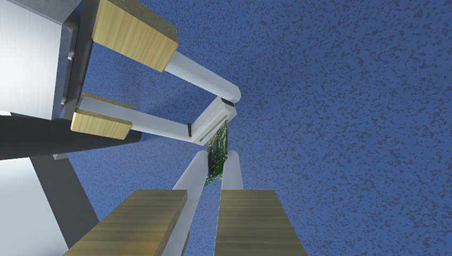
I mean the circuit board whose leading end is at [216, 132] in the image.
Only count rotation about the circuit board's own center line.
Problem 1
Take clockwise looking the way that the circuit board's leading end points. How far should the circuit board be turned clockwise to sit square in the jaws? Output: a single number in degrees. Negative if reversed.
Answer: -28.2

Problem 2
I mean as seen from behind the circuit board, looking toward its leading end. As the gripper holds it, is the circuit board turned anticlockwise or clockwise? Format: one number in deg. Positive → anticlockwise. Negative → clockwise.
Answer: -28.2

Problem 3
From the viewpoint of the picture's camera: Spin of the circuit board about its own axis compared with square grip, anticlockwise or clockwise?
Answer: Clockwise

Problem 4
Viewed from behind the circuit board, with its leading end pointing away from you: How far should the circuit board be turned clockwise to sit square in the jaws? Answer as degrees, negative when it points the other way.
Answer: -28.2
